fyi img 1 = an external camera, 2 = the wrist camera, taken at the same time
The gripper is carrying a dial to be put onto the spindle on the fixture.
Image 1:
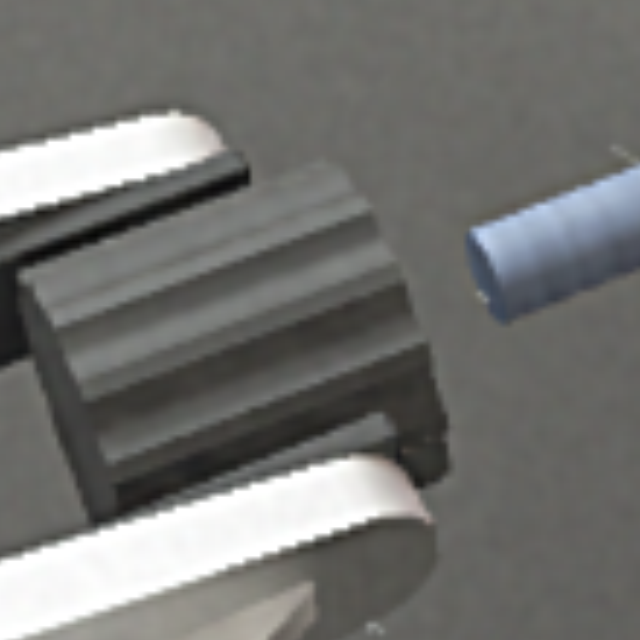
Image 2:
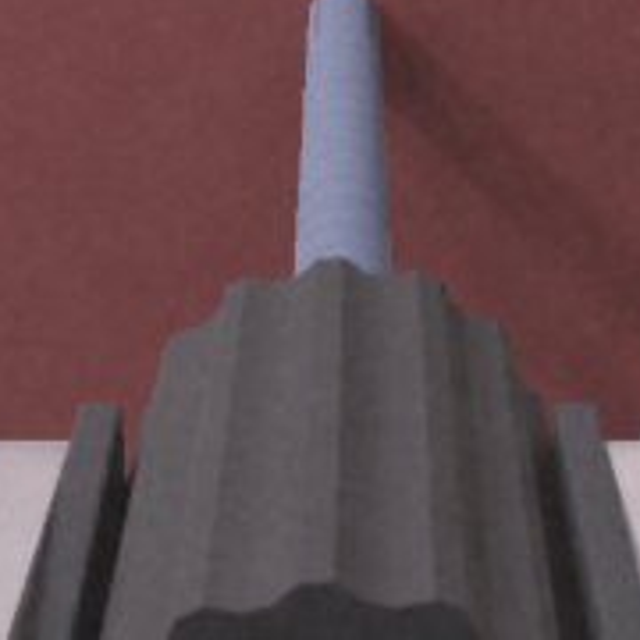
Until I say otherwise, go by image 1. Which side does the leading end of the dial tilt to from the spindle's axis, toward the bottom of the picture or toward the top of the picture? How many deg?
0°
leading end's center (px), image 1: [383, 318]
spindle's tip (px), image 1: [485, 278]
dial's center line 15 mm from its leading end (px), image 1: [157, 405]
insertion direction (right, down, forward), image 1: [0.91, -0.31, 0.28]
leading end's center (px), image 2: [343, 433]
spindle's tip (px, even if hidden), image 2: [343, 347]
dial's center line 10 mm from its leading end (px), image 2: [339, 589]
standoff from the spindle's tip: 7 mm
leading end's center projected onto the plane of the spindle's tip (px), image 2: [343, 347]
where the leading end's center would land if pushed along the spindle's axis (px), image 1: [485, 278]
